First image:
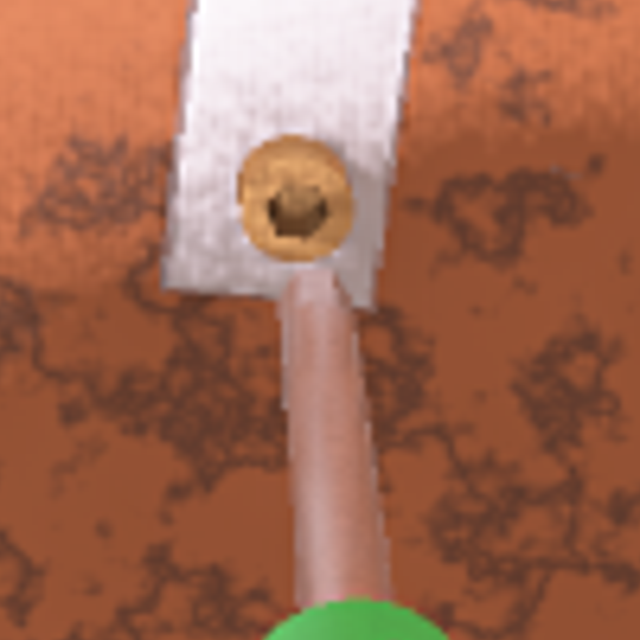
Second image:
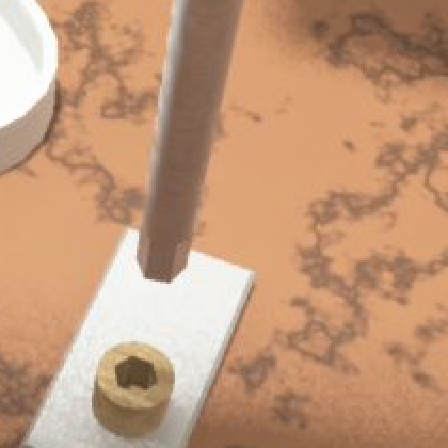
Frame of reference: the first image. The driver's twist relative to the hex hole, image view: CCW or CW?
CCW
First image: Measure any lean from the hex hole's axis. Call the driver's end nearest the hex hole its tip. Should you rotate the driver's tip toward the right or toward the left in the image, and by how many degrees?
Toward the left, 2°
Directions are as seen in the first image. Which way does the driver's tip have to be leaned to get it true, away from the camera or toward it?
Away
